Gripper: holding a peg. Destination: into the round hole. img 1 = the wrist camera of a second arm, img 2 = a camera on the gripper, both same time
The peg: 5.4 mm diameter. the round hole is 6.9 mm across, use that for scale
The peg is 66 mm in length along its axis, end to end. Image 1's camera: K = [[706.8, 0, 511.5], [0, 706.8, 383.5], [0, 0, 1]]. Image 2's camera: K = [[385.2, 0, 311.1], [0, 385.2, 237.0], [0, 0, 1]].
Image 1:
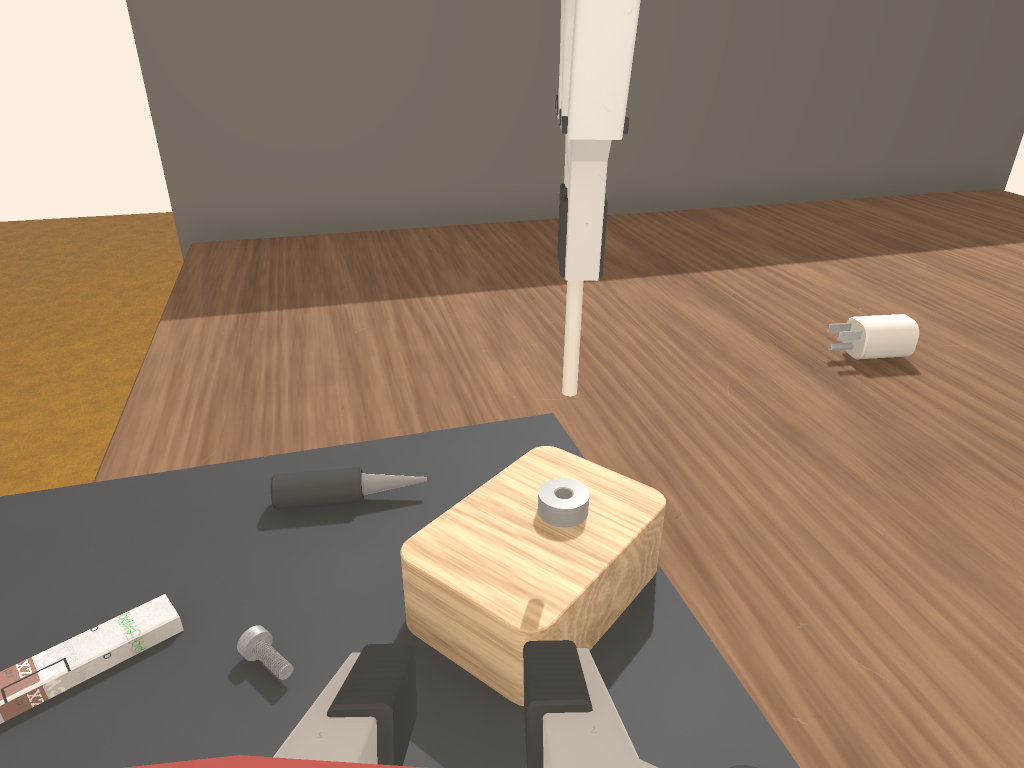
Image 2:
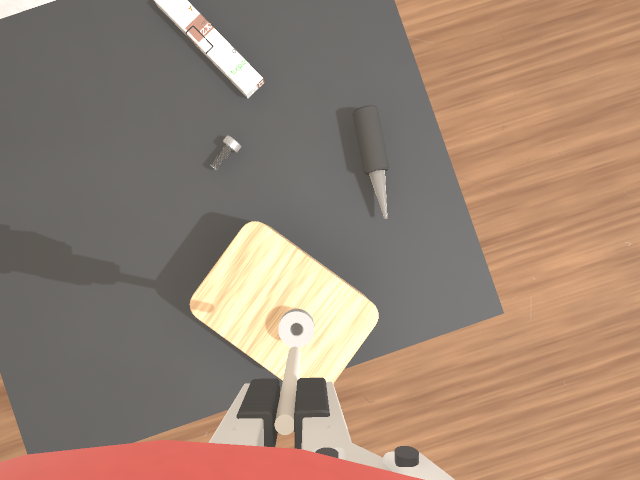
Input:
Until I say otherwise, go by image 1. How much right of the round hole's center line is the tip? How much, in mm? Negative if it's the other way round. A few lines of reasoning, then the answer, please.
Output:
Tip at [569, 392], round hole at [563, 493]
Gap along the axis ≈ 43.9 mm
Pushed straight in, it lands at [564, 491]
Its miss has a component of 0.4 px right
Scale that way ≈ 2.59 px/mm
Offset = 0.4 / 2.59 = 0.2 mm
Answer: 0.2
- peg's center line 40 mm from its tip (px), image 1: [575, 286]
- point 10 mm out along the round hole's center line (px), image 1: [564, 471]
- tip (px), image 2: [294, 352]
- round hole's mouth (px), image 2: [296, 329]
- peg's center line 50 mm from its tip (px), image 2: [288, 400]
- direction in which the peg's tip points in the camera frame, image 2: [-0.01, 0.01, 1.00]
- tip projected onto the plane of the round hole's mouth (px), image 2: [297, 329]
